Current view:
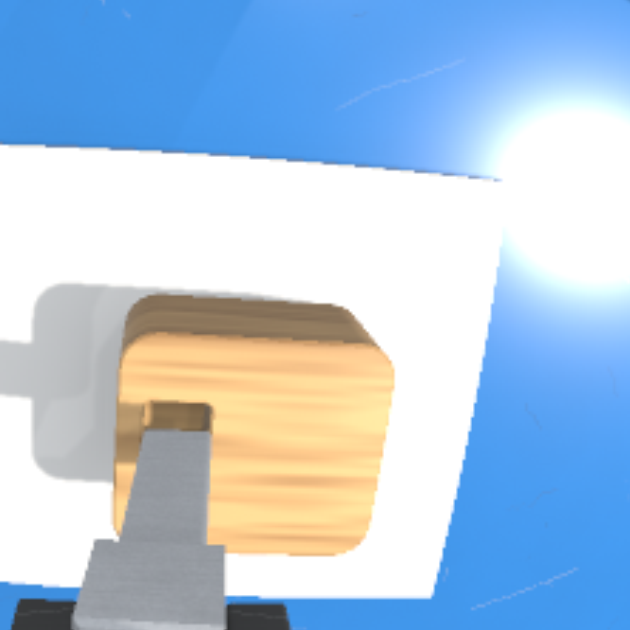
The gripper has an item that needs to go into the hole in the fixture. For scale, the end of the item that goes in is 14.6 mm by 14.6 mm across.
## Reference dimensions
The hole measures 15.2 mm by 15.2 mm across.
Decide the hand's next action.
Swing the item's rear end 4 degrees right, pivoting on its tip. Turn it 3 degrees clockwise, as seen from its rear end. Move the item 1.2 mm toward the camera. Then push it straight in.
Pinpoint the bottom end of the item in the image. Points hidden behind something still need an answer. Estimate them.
(177, 459)
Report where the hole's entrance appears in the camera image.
(176, 433)
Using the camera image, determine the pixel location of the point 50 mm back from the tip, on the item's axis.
(160, 587)
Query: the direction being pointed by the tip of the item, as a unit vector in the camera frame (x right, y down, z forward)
[0.09, -0.27, 0.96]
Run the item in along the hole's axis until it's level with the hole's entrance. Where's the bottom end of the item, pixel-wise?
(176, 438)
